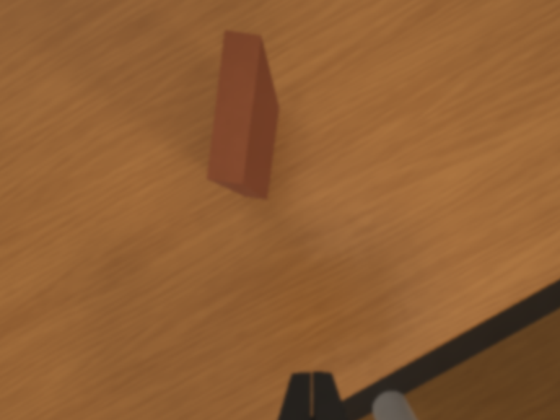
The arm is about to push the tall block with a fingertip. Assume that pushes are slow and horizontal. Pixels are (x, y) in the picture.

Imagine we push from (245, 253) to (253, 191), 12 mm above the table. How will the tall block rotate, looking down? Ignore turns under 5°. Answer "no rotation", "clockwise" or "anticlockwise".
no rotation
